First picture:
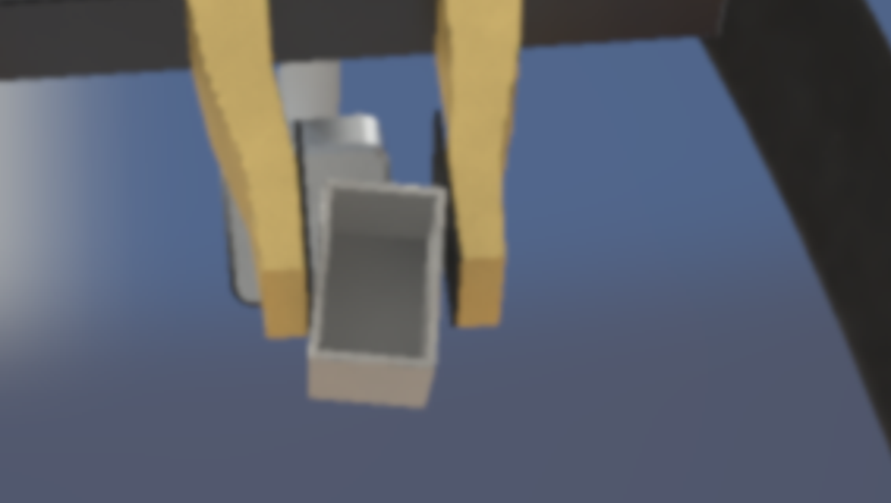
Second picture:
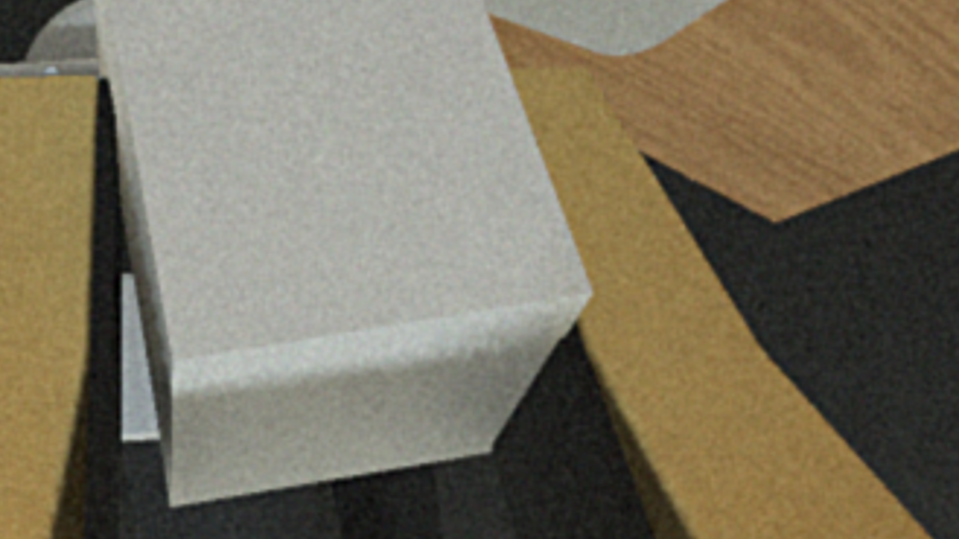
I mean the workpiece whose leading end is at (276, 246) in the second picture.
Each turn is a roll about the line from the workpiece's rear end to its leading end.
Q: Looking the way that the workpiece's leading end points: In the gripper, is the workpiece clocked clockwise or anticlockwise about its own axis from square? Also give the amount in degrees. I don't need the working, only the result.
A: anticlockwise, 9°

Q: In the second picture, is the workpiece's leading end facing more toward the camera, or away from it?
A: away

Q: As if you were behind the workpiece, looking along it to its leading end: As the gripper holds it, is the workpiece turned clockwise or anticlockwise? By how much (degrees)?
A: anticlockwise, 9°

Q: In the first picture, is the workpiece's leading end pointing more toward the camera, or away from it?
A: toward
